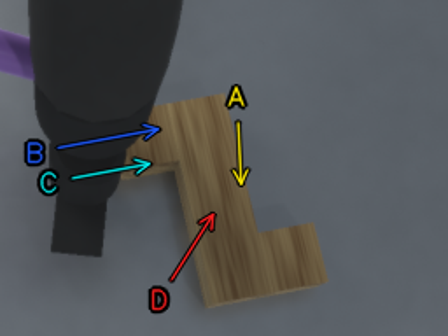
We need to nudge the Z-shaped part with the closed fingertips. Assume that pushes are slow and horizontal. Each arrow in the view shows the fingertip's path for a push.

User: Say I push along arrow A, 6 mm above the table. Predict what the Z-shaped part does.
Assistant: It slides along with almost no turn.
